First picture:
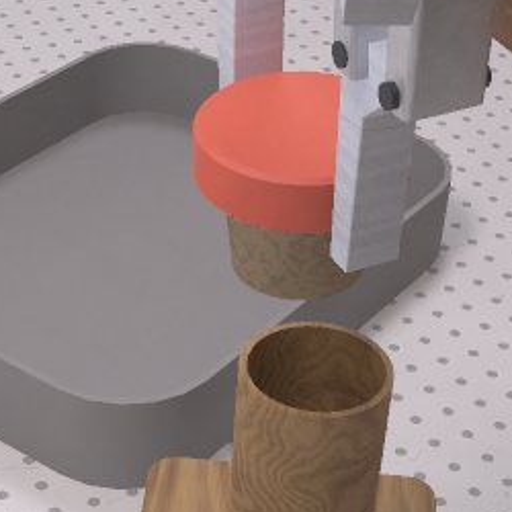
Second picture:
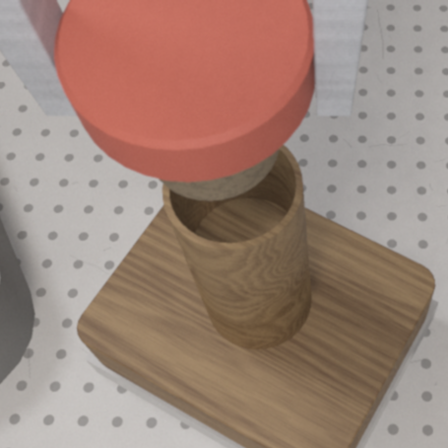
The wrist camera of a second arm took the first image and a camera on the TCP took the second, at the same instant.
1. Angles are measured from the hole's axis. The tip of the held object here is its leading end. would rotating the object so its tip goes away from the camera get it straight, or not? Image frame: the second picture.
no
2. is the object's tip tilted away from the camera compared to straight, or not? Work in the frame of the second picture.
yes
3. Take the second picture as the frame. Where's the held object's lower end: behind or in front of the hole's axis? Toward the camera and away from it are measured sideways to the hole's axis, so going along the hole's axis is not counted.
In front
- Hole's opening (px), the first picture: [316, 367]
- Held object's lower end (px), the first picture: [297, 261]
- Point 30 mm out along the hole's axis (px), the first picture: [329, 249]
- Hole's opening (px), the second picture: [232, 186]
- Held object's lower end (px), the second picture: [213, 140]
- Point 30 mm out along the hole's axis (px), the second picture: [214, 107]
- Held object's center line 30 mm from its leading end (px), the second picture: [186, 40]
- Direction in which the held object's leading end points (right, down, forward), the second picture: [0.00, 0.38, 0.93]
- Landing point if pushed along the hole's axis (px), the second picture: [231, 213]
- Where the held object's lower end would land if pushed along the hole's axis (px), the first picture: [286, 375]
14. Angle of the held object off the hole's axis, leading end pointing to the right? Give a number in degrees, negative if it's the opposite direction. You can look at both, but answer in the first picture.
2.4
